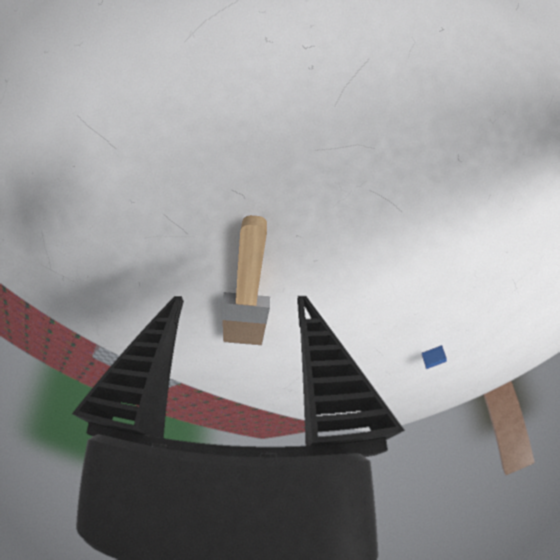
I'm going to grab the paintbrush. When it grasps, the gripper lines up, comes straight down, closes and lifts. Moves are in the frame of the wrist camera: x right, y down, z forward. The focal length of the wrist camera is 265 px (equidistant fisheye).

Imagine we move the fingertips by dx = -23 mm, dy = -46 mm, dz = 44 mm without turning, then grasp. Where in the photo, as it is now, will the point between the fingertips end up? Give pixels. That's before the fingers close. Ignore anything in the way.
(216, 228)

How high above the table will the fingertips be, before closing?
5 mm

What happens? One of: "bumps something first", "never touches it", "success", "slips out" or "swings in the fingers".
bumps something first

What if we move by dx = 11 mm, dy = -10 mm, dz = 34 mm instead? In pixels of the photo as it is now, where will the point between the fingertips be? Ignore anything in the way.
(263, 279)

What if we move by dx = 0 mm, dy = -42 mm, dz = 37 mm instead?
(247, 231)
